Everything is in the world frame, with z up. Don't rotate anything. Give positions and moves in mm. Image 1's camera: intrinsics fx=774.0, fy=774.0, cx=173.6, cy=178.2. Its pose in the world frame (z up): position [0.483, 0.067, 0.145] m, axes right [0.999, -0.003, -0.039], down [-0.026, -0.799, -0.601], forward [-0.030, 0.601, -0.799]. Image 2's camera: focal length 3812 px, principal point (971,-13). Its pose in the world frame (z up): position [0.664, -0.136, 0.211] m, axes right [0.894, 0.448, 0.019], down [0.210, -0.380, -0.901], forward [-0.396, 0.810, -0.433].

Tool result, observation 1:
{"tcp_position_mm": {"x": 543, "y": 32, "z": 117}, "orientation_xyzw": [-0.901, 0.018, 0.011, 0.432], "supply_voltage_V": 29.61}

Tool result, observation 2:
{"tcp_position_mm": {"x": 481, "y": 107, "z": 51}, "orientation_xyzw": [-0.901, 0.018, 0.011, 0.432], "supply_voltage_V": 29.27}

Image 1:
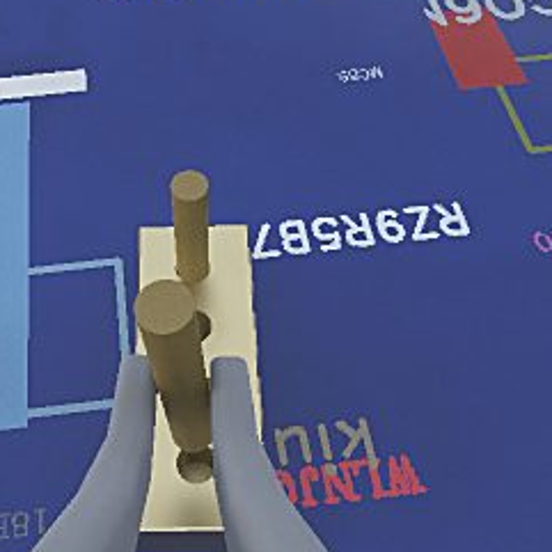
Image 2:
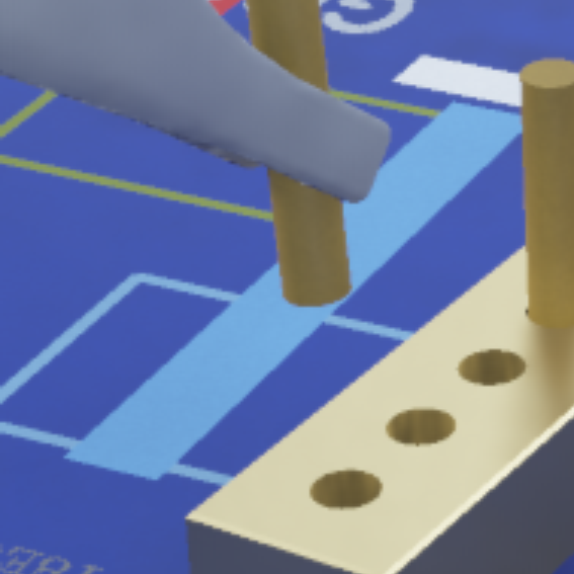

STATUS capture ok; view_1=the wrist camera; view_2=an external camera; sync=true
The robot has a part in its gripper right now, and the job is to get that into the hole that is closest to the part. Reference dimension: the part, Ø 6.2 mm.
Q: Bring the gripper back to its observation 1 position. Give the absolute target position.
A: {"x": 543, "y": 32, "z": 117}
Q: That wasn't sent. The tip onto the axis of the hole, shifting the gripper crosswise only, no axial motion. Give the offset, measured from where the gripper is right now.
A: {"x": 0, "y": 2, "z": 0}
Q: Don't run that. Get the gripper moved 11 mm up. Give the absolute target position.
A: {"x": 481, "y": 107, "z": 62}
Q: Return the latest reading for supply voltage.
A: 29.27 V
